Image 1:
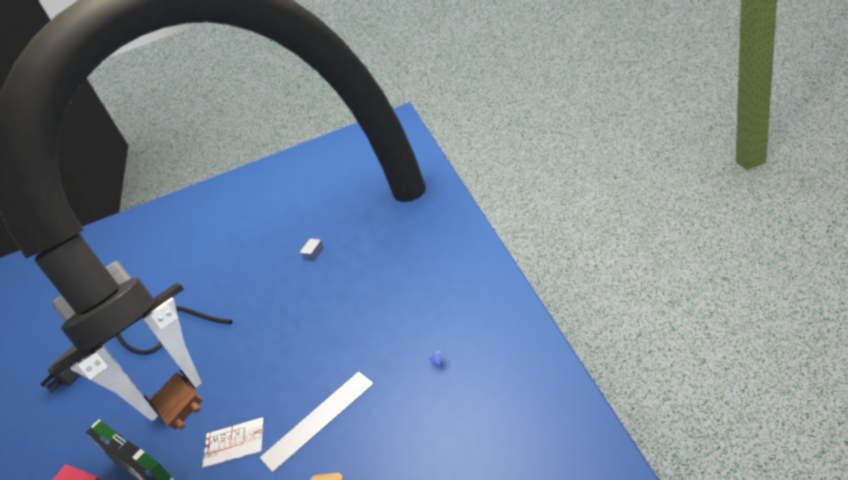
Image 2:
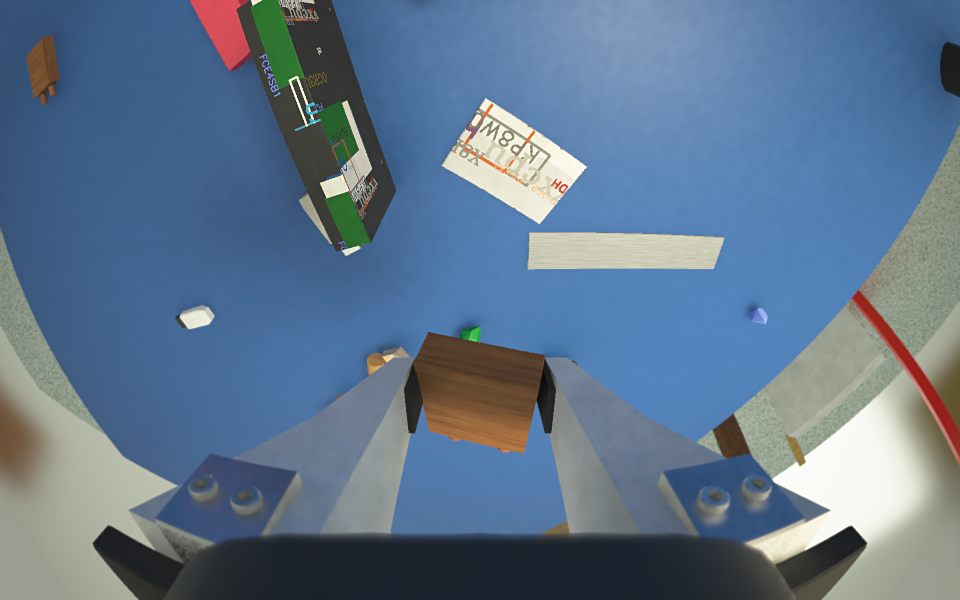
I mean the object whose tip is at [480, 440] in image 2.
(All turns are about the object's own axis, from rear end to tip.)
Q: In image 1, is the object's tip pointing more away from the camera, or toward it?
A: toward
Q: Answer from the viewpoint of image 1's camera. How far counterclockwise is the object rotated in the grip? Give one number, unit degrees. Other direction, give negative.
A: 15
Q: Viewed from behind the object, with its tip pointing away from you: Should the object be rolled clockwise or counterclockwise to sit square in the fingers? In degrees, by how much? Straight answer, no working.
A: counterclockwise, 15°
